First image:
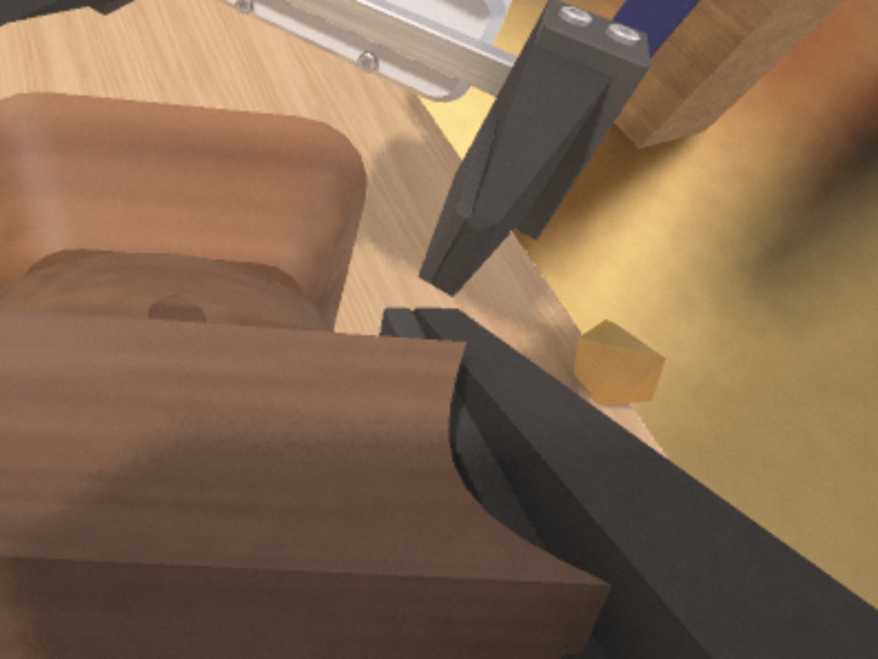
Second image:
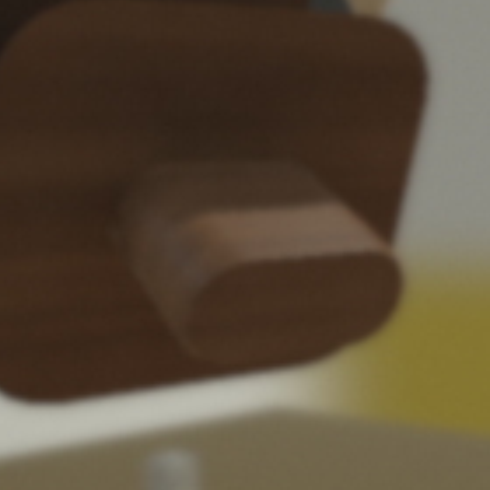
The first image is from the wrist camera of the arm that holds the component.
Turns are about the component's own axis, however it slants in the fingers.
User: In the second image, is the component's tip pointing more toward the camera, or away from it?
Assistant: toward

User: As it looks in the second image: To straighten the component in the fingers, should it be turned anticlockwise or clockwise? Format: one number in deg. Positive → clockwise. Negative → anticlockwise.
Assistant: +4
